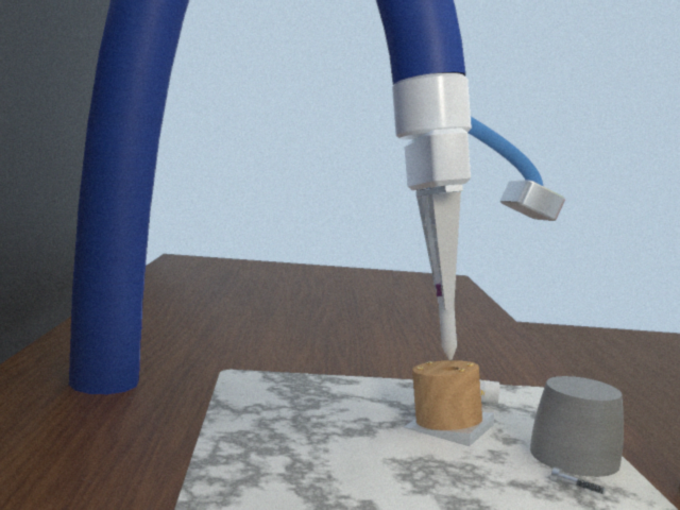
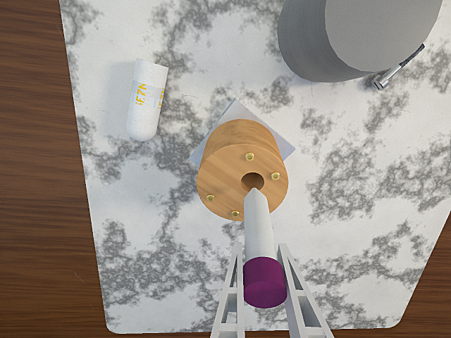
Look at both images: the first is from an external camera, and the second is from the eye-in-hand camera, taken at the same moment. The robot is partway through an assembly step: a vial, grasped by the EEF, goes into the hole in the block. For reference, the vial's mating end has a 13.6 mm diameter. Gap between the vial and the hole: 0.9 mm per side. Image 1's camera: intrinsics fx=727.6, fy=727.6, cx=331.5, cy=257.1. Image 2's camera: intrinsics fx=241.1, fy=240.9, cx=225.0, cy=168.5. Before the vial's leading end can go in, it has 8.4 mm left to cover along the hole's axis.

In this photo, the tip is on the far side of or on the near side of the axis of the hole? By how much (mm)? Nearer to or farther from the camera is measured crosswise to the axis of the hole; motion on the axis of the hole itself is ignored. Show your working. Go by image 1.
Image 1: tip at (450, 359), hole at (450, 368)
Image 2: tip at (254, 189), hole at (252, 182)
Let g be the gap along the axis, d the offset away from image 1's camera, and s the offset to the right in image 1
s ≈ 0.2 mm
In image 1 it looks 8.1 mm out along the axis: 0.98 g + 0.22 d = 8.1
In image 2 it looks 0.6 mm across the axis (right is positive): -0.92 d + 0.4 s = 0.6
Solving: g = 8.4 mm, d = -0.6 mm
Final answer: 0.6 mm to the near side
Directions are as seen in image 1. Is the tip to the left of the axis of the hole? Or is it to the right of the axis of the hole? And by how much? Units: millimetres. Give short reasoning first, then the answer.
Tip at (450, 359), hole at (450, 368)
Gap along the axis ≈ 8.4 mm
Pushed straight in, it lands at (451, 368)
Its miss has a component of 0.2 px right
Scale that way ≈ 1.12 px/mm
Offset = 0.2 / 1.12 = 0.2 mm
Final answer: 0.2 mm right
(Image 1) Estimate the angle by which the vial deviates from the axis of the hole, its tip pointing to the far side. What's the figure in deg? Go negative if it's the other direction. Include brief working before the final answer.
If it were straight, the vial would be seen about 78° from end-on
It's seen about 78° from end-on
Its back end leans 78 - 78 = 0°
Final answer: 0
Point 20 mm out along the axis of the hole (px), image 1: (449, 346)
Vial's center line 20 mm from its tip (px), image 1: (448, 337)
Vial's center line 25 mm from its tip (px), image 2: (256, 216)
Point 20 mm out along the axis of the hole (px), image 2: (254, 201)
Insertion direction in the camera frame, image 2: [0.04, -0.49, 0.87]
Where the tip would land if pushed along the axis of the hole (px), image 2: (253, 182)
